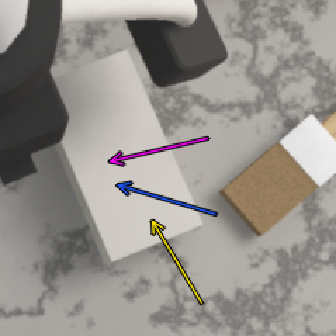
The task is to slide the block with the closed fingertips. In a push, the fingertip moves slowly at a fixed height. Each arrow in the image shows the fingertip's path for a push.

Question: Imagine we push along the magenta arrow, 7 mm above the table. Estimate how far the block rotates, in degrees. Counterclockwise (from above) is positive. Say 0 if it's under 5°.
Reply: 0

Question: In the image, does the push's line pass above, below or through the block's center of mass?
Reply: Through it

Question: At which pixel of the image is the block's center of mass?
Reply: (115, 159)

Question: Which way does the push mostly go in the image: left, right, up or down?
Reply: left

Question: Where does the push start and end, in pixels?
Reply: From (207, 138) to (110, 161)
